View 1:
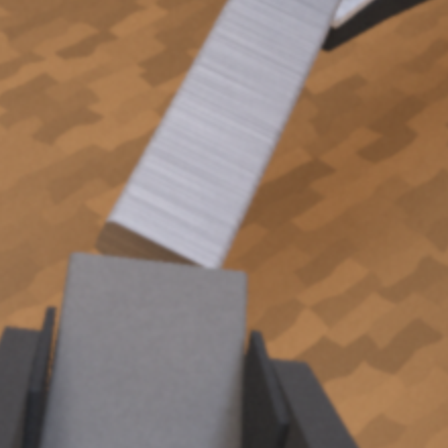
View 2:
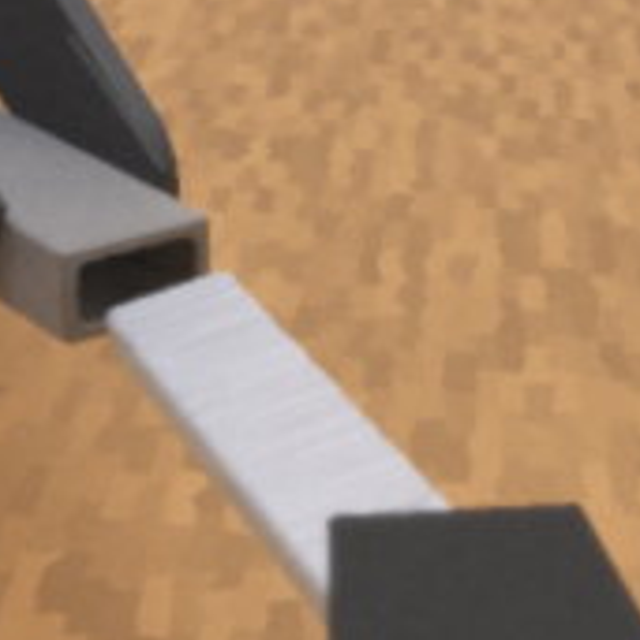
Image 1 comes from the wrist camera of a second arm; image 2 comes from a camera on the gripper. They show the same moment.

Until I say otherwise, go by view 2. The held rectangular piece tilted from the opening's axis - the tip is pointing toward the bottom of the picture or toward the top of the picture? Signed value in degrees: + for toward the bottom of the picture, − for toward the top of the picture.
-10
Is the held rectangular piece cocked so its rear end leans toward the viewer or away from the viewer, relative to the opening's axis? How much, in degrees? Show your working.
Tip at (173, 315)
30 mm back along its center line: (301, 465)
If it were straight, that would be at (390, 440)
The difference has a component of 54.6 px toward the viewer
At about 8.69 px/mm, that's 54.6 / 8.69 = 6.3 mm
Its rear end leans asin(6.3 / 30) = 12° that way, so its tip points away from the viewer
=> toward, 12°
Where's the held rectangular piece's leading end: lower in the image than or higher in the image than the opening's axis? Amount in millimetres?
lower, 1.2 mm
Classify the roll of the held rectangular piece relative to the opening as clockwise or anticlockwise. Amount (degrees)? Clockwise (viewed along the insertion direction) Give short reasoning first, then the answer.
Across its tip, its midline runs from (110, 337) to (235, 293)
Matched to the opening, that would run from (108, 324) to (236, 306)
So it's rolled about 12° anticlockwise
=> anticlockwise, 12°
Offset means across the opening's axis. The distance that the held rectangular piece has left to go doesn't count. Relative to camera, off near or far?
Far
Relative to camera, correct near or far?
Near
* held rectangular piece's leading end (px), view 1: (154, 261)
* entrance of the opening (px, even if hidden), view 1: (152, 291)
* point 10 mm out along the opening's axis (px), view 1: (159, 215)
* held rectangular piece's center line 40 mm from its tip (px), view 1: (270, 29)
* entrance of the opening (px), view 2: (139, 280)
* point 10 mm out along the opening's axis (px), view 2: (204, 317)
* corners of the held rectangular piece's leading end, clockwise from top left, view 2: (103, 312), (228, 268), (241, 317), (117, 362)
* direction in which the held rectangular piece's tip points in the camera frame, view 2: [-0.44, -0.53, 0.72]
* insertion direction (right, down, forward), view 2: [-0.66, -0.45, 0.60]
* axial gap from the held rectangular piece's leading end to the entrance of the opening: 5.2 mm
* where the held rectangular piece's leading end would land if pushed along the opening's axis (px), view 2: (140, 296)
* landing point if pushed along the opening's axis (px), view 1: (150, 301)
